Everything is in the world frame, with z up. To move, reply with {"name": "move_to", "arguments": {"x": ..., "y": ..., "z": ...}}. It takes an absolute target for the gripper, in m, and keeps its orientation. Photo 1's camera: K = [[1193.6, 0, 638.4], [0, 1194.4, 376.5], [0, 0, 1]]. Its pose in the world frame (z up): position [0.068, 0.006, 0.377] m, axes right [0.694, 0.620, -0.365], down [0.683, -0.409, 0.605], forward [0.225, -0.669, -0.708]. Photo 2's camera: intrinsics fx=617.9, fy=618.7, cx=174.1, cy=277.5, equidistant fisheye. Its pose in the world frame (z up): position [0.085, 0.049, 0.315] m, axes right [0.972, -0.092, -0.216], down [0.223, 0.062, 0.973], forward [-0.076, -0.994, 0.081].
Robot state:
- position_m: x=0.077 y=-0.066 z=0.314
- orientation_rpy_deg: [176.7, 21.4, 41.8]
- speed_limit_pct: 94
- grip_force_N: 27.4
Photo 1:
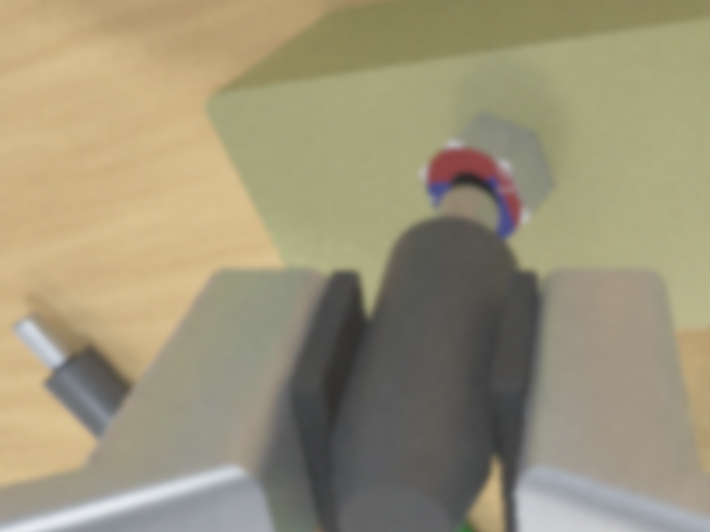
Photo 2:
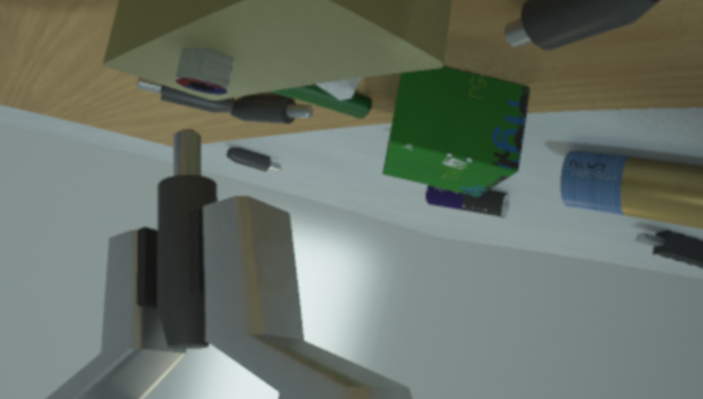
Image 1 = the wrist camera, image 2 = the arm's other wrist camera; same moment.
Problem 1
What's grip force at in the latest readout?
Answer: 27.4 N
